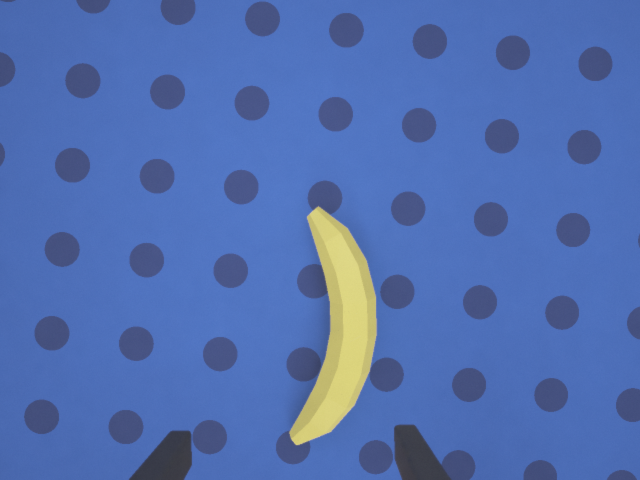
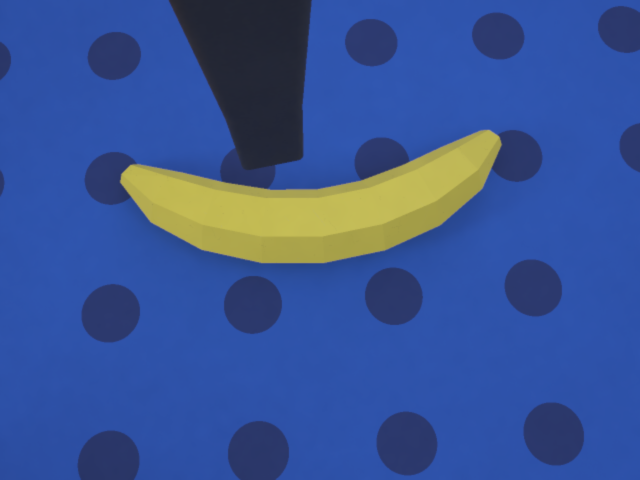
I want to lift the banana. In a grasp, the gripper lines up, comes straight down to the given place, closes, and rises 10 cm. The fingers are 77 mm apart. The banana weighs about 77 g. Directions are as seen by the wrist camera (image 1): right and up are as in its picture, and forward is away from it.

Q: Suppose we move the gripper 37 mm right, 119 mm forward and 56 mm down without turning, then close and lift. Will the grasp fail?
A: Yes

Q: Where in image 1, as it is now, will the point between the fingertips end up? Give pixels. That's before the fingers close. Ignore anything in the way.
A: (359, 437)

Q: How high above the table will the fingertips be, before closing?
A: 10 mm
